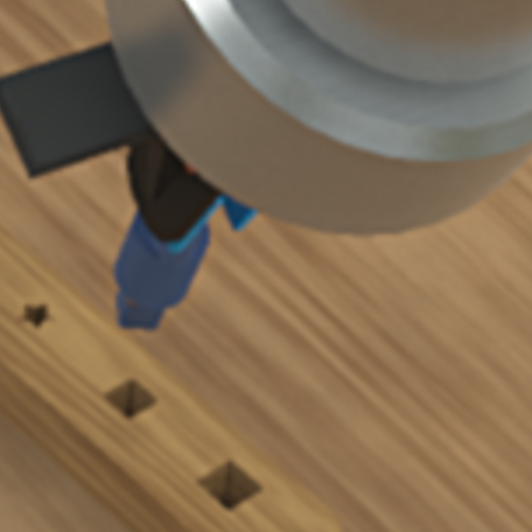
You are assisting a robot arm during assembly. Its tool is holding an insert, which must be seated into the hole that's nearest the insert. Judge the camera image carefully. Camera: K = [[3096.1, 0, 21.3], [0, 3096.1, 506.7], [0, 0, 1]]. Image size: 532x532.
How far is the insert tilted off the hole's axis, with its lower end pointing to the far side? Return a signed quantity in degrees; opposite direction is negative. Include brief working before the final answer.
If it were straight, the insert would be seen about 45° from end-on
It's seen about 38° from end-on
Its top leans 45 - 38 = 7° to the near side, so its lower end points to the far side
Final answer: 7

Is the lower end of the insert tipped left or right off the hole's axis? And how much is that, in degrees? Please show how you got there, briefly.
Lower end at (136, 313)
20 mm back along its center line: (162, 252)
If it were straight, that would be at (146, 238)
The difference has a component of 17.8 px right
At about 5.34 px/mm, that's 17.8 / 5.34 = 3.3 mm
Its top leans asin(3.3 / 20) = 9° that way, so its lower end points left
Final answer: 9 degrees left
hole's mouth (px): (130, 398)
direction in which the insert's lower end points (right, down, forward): [-0.21, 0.52, 0.83]
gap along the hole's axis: 22.5 mm
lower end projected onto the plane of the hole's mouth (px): (125, 393)
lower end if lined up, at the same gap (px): (141, 318)
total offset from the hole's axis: 1.6 mm
